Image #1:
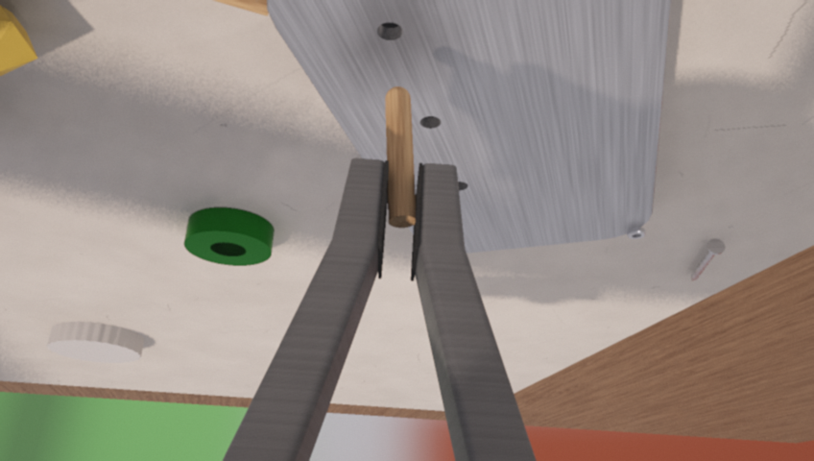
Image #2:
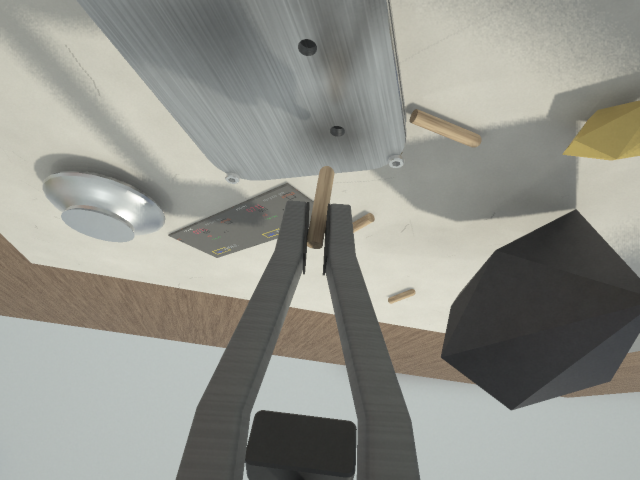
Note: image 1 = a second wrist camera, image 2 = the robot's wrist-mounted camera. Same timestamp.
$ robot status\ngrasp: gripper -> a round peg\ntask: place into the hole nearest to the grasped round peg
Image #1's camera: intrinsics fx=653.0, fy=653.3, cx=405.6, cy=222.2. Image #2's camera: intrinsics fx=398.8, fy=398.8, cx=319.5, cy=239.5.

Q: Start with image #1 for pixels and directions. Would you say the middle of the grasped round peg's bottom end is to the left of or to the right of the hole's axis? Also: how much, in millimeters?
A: right, 2.2 mm

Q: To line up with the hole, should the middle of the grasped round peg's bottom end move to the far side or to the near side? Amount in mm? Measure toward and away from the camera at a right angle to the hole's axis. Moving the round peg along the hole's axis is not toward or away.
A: far side, 0.8 mm

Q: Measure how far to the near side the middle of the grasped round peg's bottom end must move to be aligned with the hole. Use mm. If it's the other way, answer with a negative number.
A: -0.8

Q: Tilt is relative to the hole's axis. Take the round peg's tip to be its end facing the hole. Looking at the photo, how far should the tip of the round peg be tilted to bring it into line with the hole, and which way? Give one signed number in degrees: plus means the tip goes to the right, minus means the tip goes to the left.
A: 3°

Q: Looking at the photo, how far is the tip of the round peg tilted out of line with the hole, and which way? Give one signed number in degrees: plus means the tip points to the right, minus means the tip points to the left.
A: -3°

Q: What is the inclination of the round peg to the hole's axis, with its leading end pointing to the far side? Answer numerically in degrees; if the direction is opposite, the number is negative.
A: 0
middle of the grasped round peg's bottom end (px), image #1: [397, 89]
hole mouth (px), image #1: [389, 31]
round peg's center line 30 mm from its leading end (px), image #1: [402, 209]
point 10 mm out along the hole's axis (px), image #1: [388, 65]
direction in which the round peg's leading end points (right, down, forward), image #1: [-0.04, -0.90, 0.44]
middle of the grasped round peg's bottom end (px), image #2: [327, 167]
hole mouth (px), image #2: [337, 131]
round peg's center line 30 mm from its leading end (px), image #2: [315, 238]
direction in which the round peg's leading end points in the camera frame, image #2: [0.15, -0.88, 0.45]
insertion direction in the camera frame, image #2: [0.09, -0.89, 0.45]
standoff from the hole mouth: 17.3 mm
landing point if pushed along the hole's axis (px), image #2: [331, 132]
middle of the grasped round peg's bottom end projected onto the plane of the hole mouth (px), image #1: [399, 29]

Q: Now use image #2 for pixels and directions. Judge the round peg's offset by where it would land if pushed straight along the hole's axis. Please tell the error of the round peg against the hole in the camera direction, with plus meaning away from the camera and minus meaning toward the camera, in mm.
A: +0.8 mm

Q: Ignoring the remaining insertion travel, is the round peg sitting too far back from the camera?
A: Yes.
